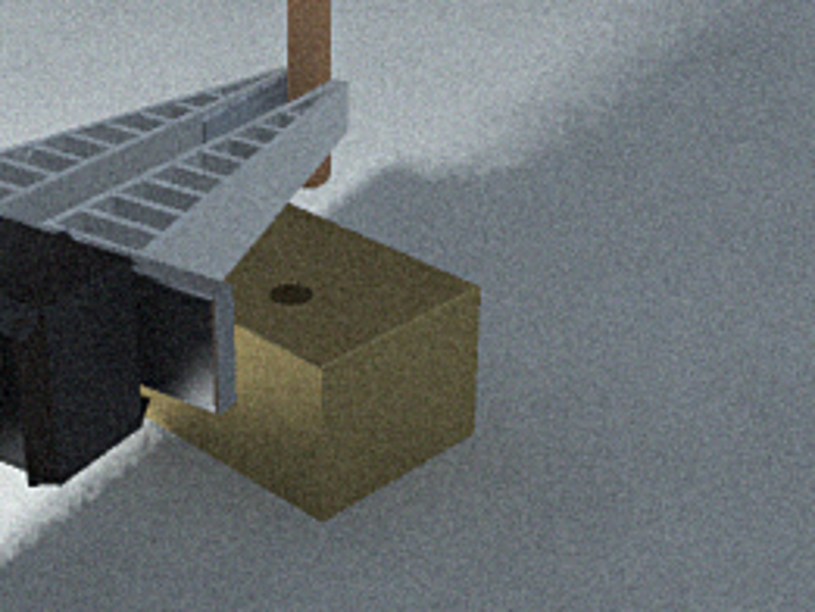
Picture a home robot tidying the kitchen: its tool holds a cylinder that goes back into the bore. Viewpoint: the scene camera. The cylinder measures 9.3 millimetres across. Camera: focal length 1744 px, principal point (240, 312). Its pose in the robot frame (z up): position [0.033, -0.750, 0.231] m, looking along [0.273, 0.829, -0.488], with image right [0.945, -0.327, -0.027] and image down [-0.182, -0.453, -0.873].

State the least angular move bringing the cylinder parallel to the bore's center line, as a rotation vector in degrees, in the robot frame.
[0, 0, 0]
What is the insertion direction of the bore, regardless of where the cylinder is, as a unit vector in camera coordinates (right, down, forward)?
[0.03, 0.87, 0.49]
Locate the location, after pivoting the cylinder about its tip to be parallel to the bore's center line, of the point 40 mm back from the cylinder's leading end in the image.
(308, 12)
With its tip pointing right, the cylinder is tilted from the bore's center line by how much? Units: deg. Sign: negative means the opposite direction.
0
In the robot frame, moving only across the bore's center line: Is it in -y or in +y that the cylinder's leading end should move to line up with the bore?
-y
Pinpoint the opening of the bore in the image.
(290, 294)
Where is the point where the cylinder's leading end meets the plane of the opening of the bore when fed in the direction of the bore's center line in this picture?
(310, 282)
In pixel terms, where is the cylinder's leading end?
(309, 183)
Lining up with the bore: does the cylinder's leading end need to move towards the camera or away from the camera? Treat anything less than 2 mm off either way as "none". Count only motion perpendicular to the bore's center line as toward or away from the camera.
towards
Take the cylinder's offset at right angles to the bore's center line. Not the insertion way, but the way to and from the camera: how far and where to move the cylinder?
5.6 mm closer to the camera
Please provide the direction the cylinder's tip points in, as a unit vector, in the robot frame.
[-0.01, 0.00, -1.00]
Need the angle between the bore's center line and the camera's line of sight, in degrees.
61°
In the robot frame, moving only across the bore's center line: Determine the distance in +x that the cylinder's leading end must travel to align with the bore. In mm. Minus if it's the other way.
-6.2
